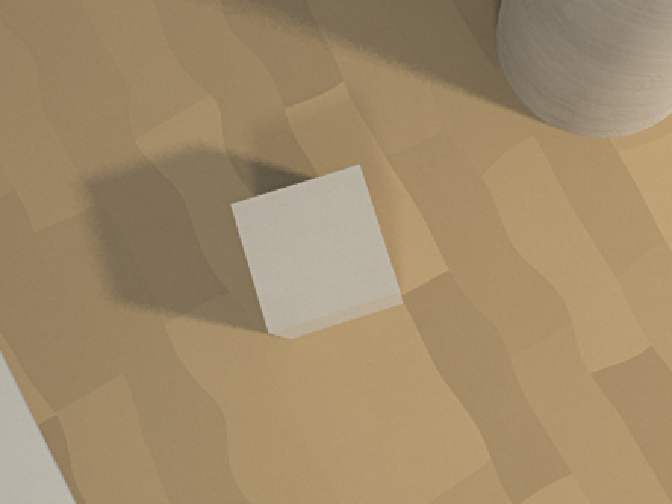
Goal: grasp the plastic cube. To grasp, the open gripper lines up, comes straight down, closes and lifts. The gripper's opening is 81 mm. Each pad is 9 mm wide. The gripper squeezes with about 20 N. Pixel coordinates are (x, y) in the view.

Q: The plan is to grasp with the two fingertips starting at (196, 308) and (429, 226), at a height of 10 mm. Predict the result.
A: It's held firmly, and lifts cleanly.
